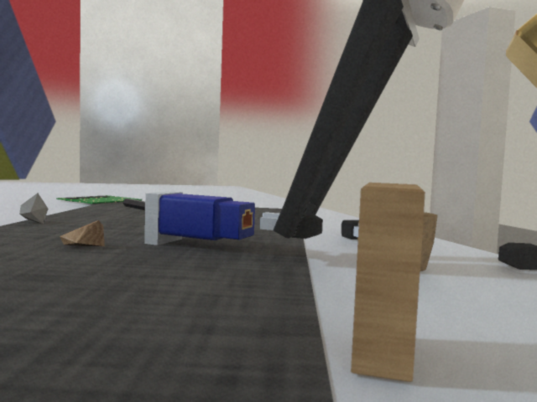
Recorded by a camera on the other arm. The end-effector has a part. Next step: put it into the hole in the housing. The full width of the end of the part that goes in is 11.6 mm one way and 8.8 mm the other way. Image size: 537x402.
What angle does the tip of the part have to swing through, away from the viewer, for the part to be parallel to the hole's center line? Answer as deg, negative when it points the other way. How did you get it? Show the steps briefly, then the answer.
If it were straight, the part would be seen about 66° from end-on
It's seen about 69° from end-on
Its back end leans 69 - 66 = 3° away from the viewer, so its tip points toward the viewer
So: 3

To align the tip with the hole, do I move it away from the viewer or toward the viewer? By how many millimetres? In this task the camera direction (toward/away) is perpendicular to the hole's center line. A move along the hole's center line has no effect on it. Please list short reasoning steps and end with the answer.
Tip at (263, 222), hole at (247, 220)
Gap along the axis ≈ 10.5 mm
Pushed straight in, it lands at (247, 220)
Its miss has a component of 0.0 px away from the viewer
Scale that way ≈ 0.74 px/mm
Offset = 0.0 / 0.74 = 0.0 mm
So: 0.0 mm
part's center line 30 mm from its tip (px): (314, 226)
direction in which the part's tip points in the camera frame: [-0.93, -0.06, 0.36]
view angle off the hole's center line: 64°
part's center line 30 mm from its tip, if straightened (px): (313, 226)
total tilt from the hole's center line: 2°
